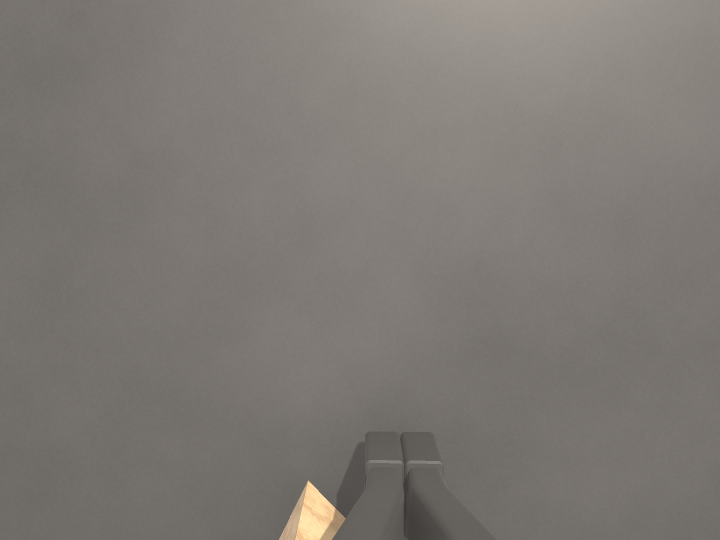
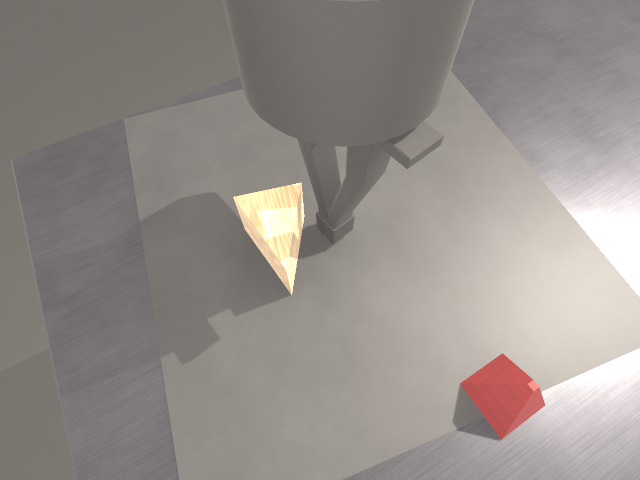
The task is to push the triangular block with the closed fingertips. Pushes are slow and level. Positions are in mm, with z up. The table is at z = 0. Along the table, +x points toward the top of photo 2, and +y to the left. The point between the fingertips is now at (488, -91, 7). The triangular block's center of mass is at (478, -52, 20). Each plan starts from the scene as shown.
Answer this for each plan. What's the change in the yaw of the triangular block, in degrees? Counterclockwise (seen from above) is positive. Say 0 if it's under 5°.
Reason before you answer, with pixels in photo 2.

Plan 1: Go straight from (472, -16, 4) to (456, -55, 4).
Center of mass: (277, 230)
Path: (228, 250) to (282, 270)
Looking along the push, its line passes 19 mm right of the center of mass.
Pushing on the right turns it counterclockwise.
Answer: 18

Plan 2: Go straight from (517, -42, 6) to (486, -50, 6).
Center of mass: (277, 230)
Path: (268, 195) to (276, 231)
The line of the push goes through the center of mass.
That leaves almost no lever to turn it.
Answer: 0
